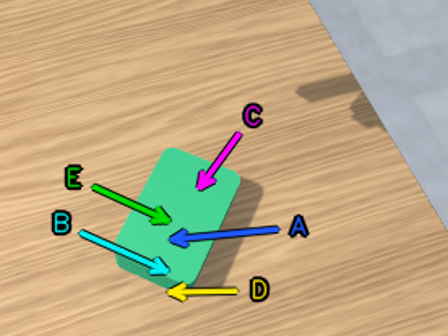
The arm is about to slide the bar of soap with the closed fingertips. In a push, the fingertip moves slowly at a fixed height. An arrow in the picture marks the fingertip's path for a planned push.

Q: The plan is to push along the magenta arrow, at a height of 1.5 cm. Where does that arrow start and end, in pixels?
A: From [238, 134] to [200, 187]

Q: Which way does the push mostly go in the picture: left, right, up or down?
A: down

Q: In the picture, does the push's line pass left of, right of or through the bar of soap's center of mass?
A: Through it

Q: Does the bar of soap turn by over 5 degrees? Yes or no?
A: No
